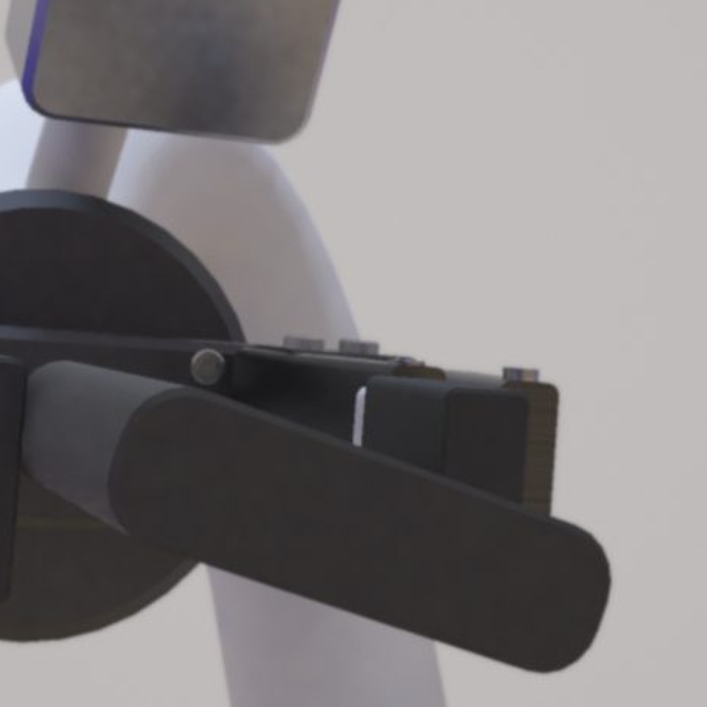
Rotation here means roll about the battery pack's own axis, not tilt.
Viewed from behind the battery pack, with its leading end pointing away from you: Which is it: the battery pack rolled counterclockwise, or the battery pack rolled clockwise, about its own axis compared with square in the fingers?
Counterclockwise

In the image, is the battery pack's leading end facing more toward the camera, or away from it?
Toward

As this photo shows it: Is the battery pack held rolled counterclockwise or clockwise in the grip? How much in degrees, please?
Clockwise, 16°

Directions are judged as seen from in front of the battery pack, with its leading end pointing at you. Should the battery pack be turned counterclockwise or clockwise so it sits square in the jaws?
Counterclockwise

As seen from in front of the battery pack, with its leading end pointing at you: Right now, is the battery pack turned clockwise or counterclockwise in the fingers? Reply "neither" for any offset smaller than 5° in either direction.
Clockwise
